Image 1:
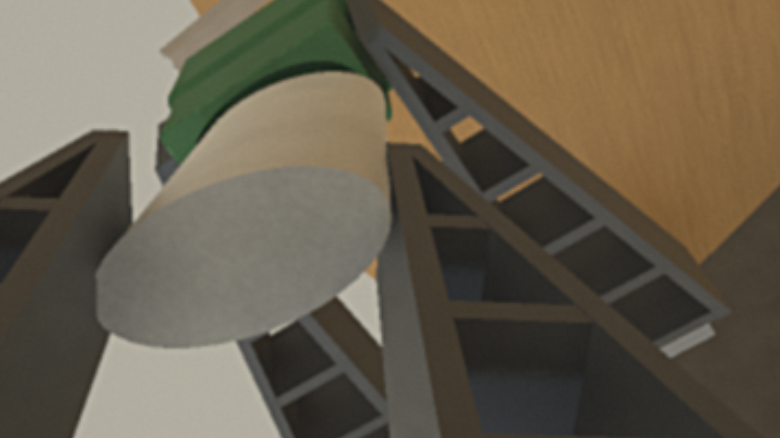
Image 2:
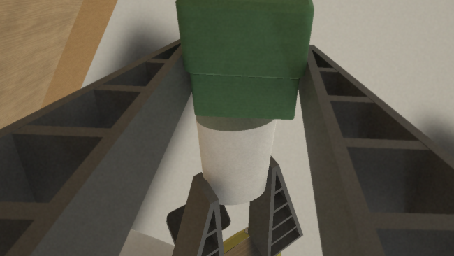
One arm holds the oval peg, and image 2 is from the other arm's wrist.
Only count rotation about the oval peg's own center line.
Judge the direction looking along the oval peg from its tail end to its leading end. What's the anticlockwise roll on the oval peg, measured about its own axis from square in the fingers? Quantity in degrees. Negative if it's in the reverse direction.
25
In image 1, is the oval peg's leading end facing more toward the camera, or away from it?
Away
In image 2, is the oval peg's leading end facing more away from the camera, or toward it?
Toward
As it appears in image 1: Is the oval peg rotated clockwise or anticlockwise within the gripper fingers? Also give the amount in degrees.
Anticlockwise, 25°
